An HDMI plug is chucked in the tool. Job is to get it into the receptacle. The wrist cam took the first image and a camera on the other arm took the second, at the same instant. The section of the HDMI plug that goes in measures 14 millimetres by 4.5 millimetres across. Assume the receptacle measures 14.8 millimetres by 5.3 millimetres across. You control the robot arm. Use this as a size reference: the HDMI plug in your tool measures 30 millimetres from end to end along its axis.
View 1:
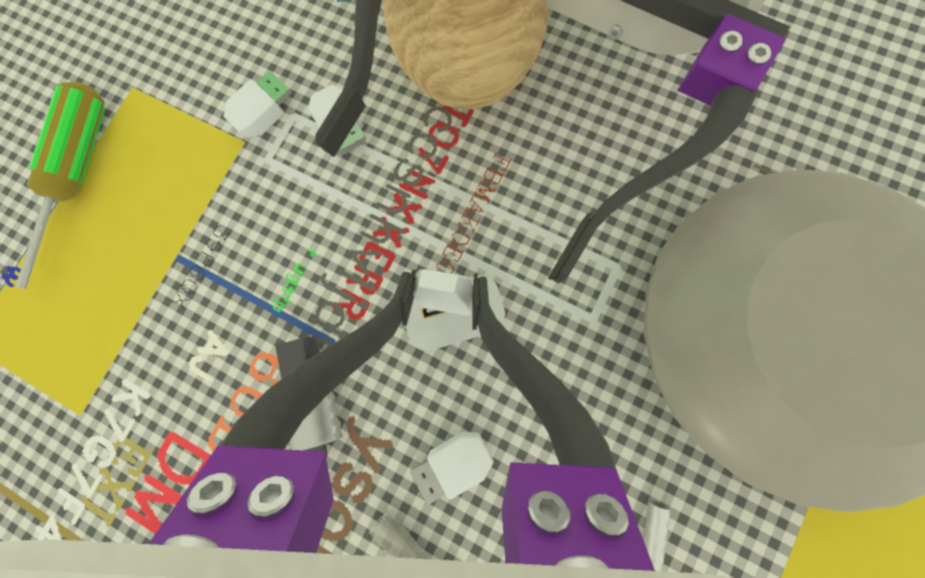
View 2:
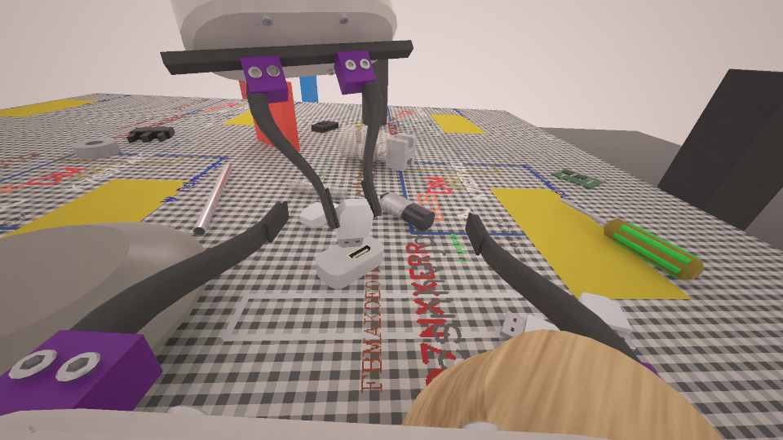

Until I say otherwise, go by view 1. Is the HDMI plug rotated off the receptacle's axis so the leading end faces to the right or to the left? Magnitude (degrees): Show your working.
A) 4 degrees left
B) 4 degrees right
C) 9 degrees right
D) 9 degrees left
Leading end at (453, 306)
30 mm back along its center line: (438, 280)
If it were straight, that would be at (444, 297)
The difference has a component of 6.4 px to the left
At about 3.27 px/mm, that's 6.4 / 3.27 = 2.0 mm
Its tail end leans asin(2.0 / 30) = 4° that way, so its leading end points to the right
Answer: B
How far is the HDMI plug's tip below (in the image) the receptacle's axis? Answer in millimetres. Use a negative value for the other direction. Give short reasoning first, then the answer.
Leading end at (453, 306), receptacle at (439, 306)
Gap along the axis ≈ 7.2 mm
Pushed straight in, it lands at (454, 308)
Its miss has a component of 1.8 px toward the bottom of the picture
Scale that way ≈ 2.48 px/mm
Offset = 1.8 / 2.48 = 0.7 mm
Answer: +0.7
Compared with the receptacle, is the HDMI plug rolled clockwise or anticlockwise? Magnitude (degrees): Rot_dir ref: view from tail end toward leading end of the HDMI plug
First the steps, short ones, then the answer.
Across its leading end, its midline runs from (435, 303) to (470, 309)
Matched to the receptacle, that would run from (435, 311) to (470, 301)
So it's rolled about 28° clockwise
Answer: Clockwise, 28 degrees
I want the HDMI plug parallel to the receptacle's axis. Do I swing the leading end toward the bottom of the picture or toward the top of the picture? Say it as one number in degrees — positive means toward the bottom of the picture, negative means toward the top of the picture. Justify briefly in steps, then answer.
Leading end at (453, 306)
30 mm back along its center line: (438, 280)
If it were straight, that would be at (444, 297)
The difference has a component of 17.3 px toward the top of the picture
At about 3.26 px/mm, that's 17.3 / 3.26 = 5.3 mm
Its tail end leans asin(5.3 / 30) = 10° that way, so its leading end points toward the bottom of the picture
Answer: -10
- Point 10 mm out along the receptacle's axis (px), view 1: (436, 304)
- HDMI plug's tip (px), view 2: (350, 244)
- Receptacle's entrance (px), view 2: (360, 252)
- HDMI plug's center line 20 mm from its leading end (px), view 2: (354, 217)
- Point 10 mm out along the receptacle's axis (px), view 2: (360, 238)
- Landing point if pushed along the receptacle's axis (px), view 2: (350, 254)
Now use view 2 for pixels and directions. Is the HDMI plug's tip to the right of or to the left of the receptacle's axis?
Left
